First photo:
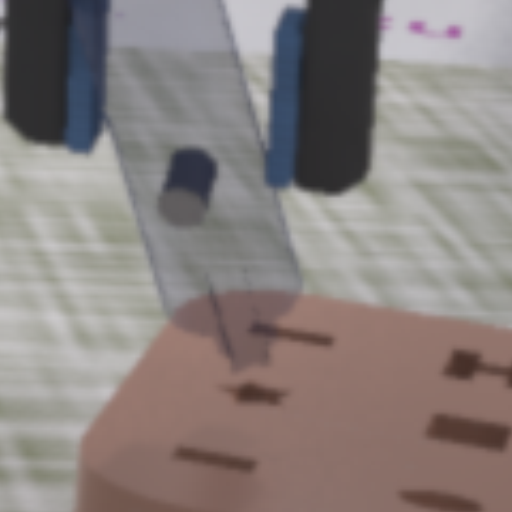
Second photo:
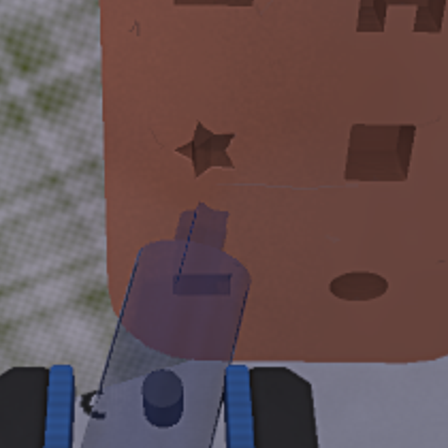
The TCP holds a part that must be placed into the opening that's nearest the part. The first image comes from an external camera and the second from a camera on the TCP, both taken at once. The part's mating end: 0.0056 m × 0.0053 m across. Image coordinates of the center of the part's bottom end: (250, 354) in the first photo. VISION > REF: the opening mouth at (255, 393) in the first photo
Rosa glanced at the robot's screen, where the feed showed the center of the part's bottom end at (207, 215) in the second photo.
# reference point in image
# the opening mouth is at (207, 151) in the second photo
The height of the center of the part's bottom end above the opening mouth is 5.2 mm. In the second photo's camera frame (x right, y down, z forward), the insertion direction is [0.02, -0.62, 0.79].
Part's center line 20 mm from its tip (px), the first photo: (197, 174)
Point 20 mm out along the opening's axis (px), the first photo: (274, 176)
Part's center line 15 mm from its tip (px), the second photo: (176, 335)
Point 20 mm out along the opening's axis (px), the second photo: (212, 253)
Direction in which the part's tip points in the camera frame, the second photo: [0.24, -0.87, 0.43]
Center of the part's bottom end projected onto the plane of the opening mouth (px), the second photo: (206, 191)
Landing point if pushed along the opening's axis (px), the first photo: (245, 411)
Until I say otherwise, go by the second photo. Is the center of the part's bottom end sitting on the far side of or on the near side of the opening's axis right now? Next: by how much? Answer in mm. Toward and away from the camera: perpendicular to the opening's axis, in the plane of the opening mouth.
5.1 mm to the far side
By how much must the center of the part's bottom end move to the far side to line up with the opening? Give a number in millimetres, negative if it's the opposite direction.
-5.1
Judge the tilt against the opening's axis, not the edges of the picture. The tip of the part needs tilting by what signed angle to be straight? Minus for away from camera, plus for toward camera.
-24°
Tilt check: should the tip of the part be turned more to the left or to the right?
left
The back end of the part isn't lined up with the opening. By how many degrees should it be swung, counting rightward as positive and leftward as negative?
+15°
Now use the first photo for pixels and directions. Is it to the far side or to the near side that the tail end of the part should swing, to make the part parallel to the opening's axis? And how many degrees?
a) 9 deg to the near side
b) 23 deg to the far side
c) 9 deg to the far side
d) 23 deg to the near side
b
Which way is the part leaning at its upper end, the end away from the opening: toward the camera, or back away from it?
Toward the camera
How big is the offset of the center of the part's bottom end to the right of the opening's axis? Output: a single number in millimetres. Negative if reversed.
-0.7
